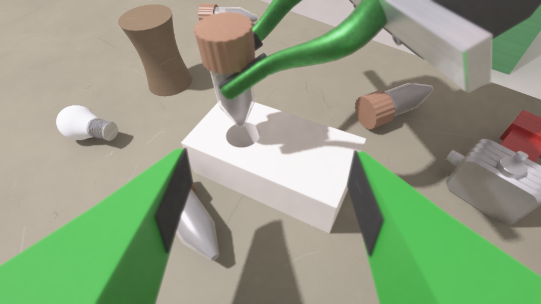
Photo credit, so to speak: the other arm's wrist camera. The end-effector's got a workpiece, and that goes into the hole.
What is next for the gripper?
It's lined up and straight, so slide it straight in.

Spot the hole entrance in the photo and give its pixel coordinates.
(242, 134)

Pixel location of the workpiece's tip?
(240, 124)

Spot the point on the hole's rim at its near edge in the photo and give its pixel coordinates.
(245, 147)

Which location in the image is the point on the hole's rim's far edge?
(240, 122)

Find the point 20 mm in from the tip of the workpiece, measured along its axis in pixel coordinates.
(235, 92)

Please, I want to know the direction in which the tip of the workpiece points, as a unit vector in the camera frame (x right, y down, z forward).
[0.05, 0.63, 0.78]

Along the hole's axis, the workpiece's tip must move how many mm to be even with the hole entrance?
7.5 mm

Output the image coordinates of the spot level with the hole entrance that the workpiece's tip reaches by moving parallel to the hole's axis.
(242, 134)

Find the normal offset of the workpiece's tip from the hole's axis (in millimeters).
0.1
